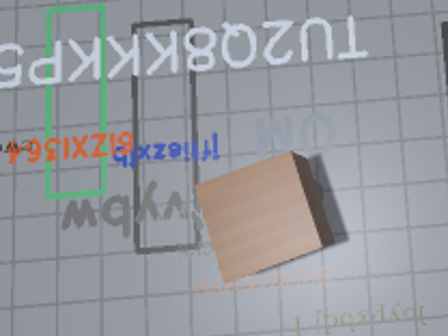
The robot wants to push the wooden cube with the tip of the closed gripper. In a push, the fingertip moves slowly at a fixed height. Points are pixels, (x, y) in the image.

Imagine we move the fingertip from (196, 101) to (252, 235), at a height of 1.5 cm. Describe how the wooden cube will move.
It slides, and turns counterclockwise by about 65° (seen from above).

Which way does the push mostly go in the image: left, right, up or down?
down
